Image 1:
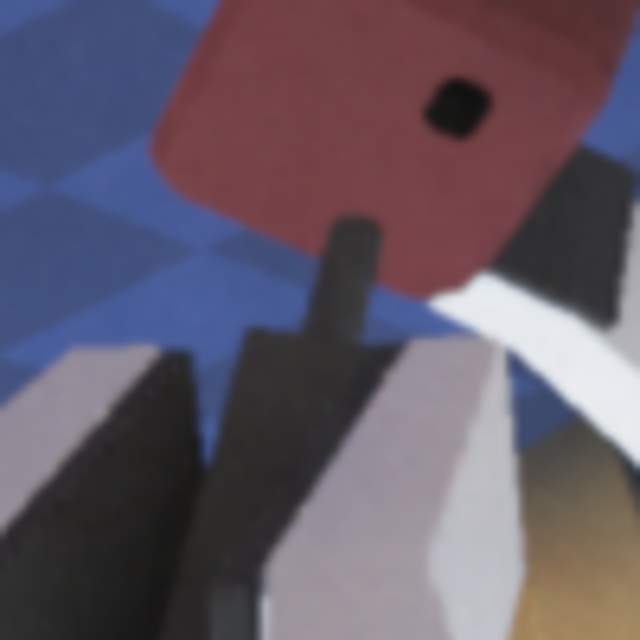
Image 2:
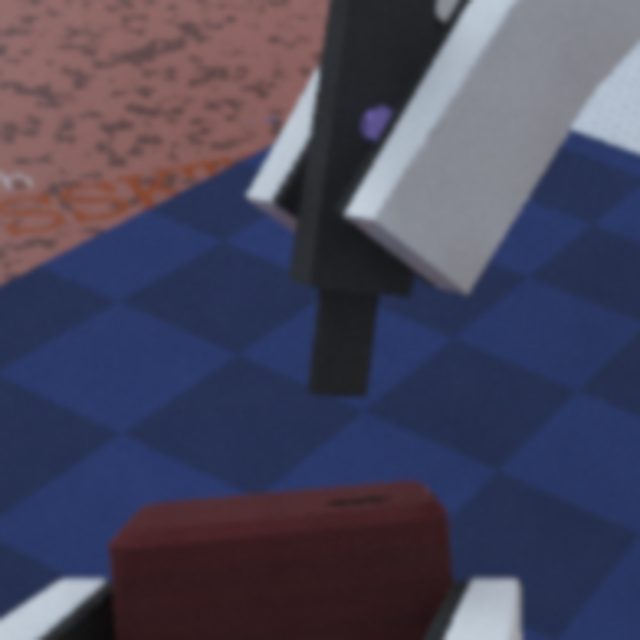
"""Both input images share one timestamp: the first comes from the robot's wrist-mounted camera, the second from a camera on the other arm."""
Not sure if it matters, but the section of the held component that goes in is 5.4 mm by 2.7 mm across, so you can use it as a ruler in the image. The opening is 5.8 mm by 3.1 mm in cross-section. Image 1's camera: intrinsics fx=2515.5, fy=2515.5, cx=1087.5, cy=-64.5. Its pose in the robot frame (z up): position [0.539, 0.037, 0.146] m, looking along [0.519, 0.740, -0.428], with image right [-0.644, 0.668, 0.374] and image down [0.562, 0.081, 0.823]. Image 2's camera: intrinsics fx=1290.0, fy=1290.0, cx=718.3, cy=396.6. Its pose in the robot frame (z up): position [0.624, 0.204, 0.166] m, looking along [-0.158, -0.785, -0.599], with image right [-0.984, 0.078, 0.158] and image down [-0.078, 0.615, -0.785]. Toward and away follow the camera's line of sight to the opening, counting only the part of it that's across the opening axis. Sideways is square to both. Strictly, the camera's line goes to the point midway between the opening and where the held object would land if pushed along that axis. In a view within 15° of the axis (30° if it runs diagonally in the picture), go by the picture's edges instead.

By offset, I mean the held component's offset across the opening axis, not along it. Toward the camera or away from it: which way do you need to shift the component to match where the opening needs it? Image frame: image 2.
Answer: Toward

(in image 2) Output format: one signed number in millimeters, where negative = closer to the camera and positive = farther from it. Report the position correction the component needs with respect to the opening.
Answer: -1.8

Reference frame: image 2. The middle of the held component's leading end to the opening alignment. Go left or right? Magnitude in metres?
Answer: 0.0011 m right

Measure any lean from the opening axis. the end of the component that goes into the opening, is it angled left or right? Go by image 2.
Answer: left

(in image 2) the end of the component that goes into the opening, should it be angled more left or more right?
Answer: right

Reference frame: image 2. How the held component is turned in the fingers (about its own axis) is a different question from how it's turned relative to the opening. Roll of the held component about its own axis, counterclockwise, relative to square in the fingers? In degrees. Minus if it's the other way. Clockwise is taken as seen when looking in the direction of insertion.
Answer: -17

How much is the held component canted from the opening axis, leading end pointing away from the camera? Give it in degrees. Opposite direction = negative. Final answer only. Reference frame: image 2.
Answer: 6

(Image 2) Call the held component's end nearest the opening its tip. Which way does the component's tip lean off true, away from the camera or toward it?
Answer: Away

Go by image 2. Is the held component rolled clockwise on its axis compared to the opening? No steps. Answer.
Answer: No
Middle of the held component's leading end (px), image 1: [354, 247]
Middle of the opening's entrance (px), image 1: [457, 108]
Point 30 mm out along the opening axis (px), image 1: [239, 605]
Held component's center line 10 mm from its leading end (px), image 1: [312, 401]
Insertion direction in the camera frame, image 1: [0.16, -0.71, 0.69]
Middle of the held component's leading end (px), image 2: [337, 394]
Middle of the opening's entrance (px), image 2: [358, 501]
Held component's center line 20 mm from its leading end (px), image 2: [362, 176]
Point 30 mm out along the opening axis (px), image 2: [334, 169]
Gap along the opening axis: 0.0098 m
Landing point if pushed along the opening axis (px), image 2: [345, 499]
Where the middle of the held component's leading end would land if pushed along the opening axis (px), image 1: [419, 104]

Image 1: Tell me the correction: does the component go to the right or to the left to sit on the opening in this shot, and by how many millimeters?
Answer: To the right, 1.9 millimeters

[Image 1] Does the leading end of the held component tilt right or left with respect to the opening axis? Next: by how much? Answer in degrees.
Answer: 7 deg left

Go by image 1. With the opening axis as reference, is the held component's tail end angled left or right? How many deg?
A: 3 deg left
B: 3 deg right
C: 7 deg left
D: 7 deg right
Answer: D
